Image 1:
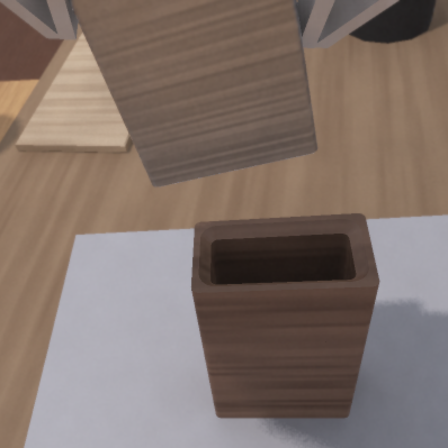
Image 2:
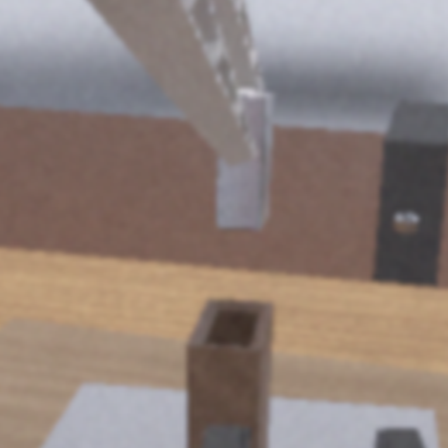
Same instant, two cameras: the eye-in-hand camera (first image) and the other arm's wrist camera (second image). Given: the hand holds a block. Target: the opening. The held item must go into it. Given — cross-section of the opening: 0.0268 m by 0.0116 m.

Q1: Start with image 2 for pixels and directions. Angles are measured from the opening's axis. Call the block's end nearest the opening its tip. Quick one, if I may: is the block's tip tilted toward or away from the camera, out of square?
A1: Toward
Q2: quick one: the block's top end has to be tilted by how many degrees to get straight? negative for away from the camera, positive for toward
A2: +9°
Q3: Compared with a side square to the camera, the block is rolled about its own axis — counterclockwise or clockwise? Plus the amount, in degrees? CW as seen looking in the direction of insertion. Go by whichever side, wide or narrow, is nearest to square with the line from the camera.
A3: clockwise, 5°
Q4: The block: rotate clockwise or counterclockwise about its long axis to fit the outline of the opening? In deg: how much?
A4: clockwise, 2°
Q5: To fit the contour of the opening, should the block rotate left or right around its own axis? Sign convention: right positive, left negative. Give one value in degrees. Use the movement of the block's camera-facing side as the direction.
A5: -2
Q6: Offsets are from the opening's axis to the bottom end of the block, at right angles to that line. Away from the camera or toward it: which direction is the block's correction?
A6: Toward the camera.
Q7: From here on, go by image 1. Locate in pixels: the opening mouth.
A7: (280, 251)
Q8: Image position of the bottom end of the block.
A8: (231, 150)
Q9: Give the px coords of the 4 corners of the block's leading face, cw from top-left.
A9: (158, 148), (307, 113), (315, 153), (155, 187)
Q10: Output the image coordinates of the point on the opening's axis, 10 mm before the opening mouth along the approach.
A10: (280, 214)
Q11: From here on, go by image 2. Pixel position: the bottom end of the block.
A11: (243, 223)
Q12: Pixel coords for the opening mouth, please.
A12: (232, 322)
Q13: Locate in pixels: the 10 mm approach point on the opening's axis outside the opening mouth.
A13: (233, 285)
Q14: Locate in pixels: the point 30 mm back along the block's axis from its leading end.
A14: (248, 101)
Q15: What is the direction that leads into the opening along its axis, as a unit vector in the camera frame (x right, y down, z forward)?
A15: [-0.04, 0.93, 0.36]
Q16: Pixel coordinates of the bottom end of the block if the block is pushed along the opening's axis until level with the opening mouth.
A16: (240, 311)
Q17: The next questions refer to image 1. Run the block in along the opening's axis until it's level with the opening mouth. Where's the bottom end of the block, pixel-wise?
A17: (239, 249)
